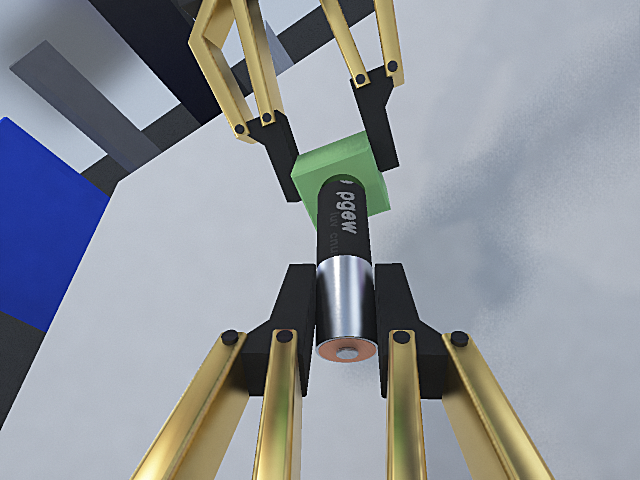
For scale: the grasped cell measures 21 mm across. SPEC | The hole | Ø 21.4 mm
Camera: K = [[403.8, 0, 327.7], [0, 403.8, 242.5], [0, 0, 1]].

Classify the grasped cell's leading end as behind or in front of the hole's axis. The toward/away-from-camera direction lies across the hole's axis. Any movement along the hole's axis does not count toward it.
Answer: In front

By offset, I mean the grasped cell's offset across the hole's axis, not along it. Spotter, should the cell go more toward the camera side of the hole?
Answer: No

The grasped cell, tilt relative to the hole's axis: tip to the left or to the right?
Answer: Left

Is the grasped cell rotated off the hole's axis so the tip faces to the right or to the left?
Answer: Left

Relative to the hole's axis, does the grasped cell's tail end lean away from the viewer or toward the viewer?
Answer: Away

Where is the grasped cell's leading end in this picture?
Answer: [341, 197]

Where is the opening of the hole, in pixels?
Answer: [342, 196]

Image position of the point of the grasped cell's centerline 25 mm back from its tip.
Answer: [343, 242]

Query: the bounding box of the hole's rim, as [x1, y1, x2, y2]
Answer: [319, 173, 366, 217]

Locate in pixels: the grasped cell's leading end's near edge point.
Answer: [343, 179]

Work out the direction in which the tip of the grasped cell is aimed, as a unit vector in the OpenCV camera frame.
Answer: [-0.01, -0.79, 0.62]

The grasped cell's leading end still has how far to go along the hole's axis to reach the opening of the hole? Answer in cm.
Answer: 0.91 cm

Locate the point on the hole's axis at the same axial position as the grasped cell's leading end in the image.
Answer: [342, 204]

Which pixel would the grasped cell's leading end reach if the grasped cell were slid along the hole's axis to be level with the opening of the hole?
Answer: [342, 189]
